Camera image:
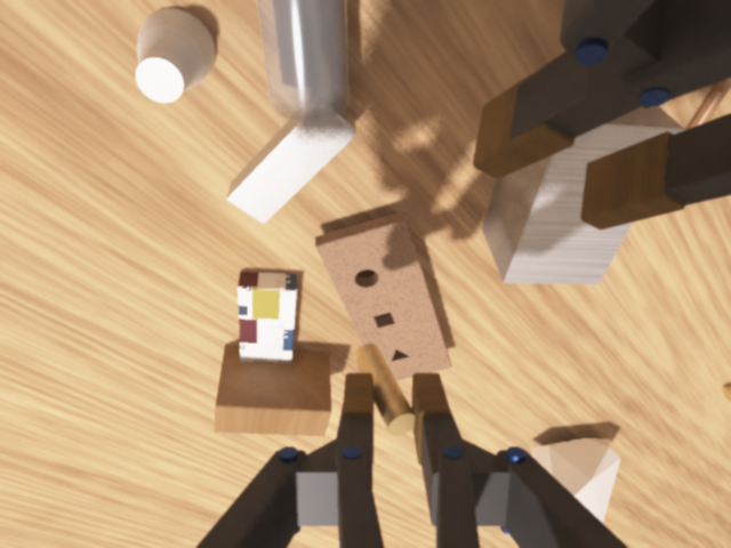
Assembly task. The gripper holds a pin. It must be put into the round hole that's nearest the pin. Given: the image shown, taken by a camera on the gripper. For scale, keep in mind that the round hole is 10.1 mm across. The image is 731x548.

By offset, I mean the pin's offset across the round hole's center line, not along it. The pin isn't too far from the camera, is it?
No, it isn't.
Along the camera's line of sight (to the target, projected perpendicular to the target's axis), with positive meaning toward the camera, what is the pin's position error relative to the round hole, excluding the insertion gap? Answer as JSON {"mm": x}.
{"mm": 2}
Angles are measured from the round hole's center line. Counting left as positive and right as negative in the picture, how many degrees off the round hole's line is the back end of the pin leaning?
-16°
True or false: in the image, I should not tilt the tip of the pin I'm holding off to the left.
True
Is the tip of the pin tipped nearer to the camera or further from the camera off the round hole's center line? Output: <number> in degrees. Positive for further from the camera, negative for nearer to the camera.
6
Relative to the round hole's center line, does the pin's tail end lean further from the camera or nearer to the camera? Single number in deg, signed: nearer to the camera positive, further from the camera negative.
6
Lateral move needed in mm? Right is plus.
3 mm
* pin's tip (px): (366, 353)
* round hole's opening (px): (366, 278)
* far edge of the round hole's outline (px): (367, 287)
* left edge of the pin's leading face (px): (353, 358)
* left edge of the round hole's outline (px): (354, 280)
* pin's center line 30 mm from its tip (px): (399, 418)
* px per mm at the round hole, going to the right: 2.4
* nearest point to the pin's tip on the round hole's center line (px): (375, 355)
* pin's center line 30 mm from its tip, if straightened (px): (373, 429)
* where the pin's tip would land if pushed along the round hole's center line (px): (358, 276)
